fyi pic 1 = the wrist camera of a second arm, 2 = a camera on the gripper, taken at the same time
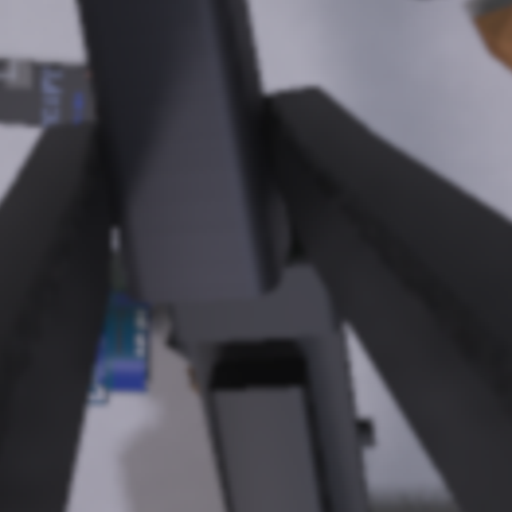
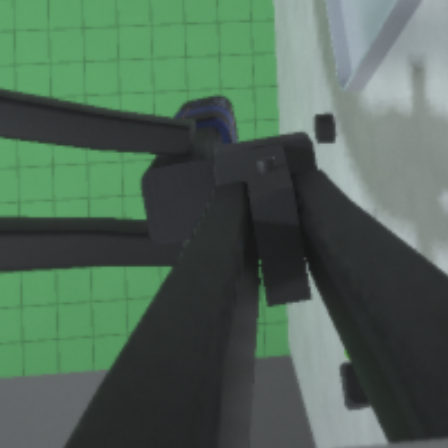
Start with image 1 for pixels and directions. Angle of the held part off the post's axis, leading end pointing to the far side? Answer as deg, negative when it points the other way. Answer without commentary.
0
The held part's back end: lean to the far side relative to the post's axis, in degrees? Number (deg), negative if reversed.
0
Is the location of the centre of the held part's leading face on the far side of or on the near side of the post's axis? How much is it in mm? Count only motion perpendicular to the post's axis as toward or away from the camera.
far side, 23.6 mm
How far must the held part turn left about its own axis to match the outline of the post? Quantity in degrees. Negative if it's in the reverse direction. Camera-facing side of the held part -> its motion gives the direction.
2
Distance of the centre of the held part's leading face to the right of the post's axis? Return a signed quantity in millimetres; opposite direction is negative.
6.6
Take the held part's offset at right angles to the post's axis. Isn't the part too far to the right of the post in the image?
Yes
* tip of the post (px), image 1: (210, 263)
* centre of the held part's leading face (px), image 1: (250, 231)
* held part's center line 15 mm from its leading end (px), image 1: (266, 325)
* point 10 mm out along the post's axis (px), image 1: (223, 335)
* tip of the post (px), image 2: (181, 202)
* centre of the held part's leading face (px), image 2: (268, 185)
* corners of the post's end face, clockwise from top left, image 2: (137, 171), (211, 157), (225, 232), (151, 247)
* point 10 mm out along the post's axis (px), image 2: (178, 212)
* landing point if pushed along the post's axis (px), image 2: (267, 179)
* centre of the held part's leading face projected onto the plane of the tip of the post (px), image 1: (243, 192)
